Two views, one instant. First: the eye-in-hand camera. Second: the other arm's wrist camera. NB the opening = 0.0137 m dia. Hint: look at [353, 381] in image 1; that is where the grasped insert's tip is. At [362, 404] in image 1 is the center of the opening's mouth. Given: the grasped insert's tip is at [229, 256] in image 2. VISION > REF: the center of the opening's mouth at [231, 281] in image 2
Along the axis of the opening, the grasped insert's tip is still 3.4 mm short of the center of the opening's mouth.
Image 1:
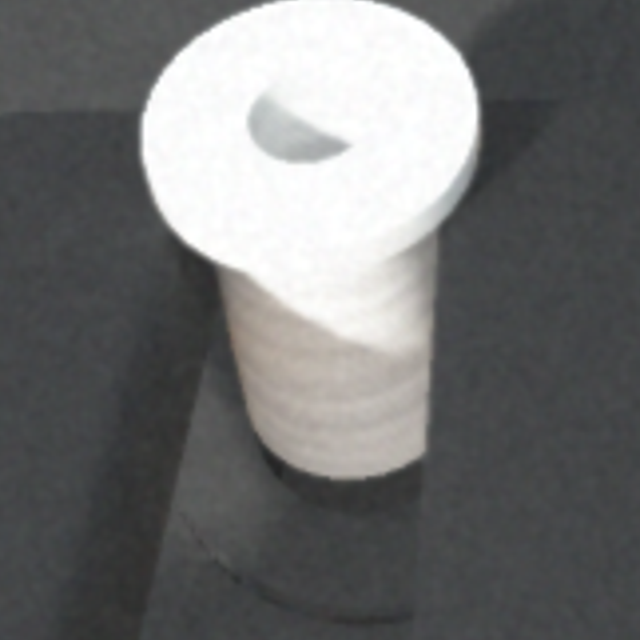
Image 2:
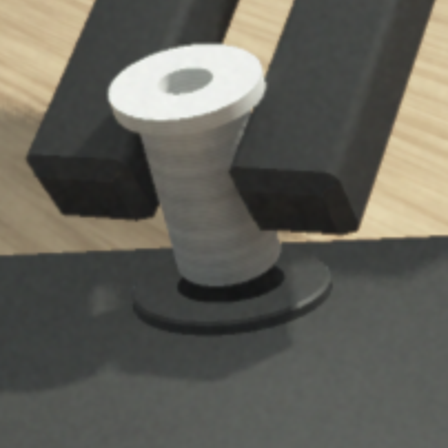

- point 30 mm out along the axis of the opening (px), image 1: [306, 157]
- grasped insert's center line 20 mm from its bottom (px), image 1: [315, 159]
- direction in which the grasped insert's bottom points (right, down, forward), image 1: [0.13, 0.76, 0.64]
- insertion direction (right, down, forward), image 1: [0.13, 0.62, 0.78]
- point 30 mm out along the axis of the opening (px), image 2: [194, 36]
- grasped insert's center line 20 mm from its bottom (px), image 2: [192, 108]
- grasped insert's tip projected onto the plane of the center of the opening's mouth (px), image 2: [232, 281]
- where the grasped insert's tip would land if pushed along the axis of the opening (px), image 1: [358, 404]

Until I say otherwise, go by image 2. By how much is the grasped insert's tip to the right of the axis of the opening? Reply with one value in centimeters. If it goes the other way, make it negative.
0.0

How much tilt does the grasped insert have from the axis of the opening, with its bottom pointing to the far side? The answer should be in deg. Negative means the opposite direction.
10

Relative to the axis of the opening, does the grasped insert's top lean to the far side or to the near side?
near side

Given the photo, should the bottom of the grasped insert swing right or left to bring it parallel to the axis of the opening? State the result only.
left
